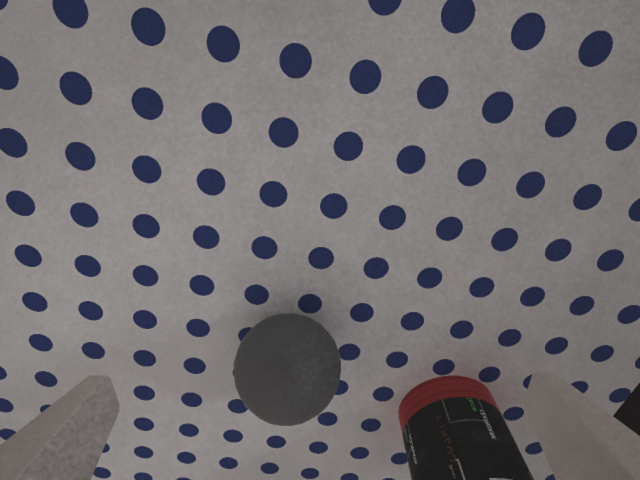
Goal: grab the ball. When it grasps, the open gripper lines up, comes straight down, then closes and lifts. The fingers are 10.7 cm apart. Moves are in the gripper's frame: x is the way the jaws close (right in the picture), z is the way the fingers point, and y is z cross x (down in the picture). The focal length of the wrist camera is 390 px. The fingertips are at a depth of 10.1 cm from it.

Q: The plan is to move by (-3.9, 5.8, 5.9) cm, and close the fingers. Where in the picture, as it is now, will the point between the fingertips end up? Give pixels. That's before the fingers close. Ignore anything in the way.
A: (236, 378)

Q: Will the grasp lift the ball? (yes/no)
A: yes
